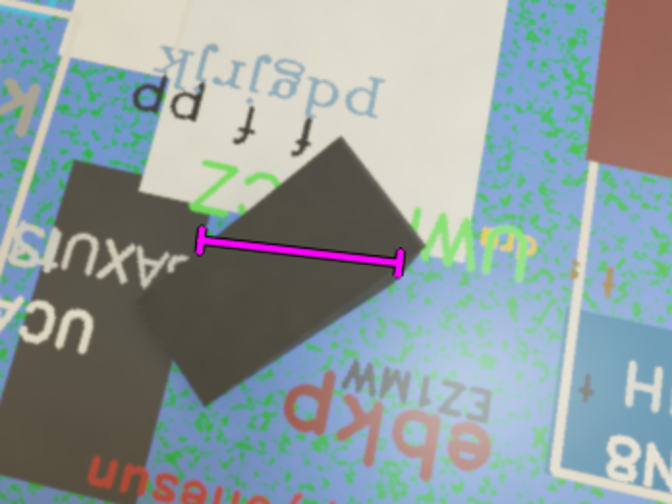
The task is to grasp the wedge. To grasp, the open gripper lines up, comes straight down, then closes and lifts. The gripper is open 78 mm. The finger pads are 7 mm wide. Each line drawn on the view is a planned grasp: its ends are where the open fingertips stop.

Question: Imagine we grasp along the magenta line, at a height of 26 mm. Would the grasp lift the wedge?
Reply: No.
